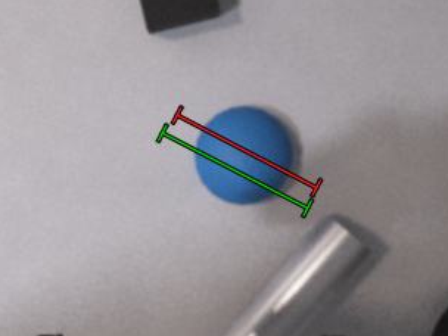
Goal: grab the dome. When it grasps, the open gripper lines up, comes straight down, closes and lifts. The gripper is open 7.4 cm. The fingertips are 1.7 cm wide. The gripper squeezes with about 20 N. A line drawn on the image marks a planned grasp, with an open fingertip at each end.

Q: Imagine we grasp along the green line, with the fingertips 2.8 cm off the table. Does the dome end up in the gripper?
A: No.
